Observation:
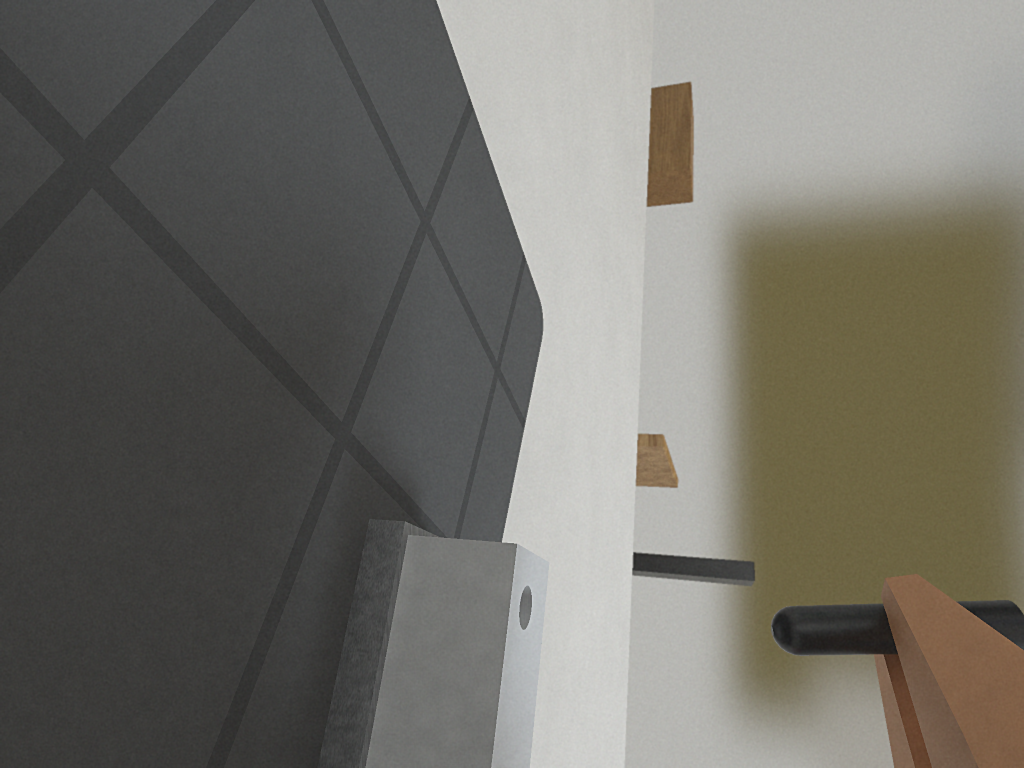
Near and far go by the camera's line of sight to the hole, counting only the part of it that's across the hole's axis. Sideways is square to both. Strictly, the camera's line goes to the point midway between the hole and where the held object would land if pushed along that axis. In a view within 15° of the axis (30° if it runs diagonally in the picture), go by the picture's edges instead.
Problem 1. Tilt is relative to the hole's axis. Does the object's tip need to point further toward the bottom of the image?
No
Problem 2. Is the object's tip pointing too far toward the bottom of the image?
Yes
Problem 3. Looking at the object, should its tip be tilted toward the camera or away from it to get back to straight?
away
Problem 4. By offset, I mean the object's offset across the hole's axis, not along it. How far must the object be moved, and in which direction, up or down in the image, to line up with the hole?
0.7 mm down
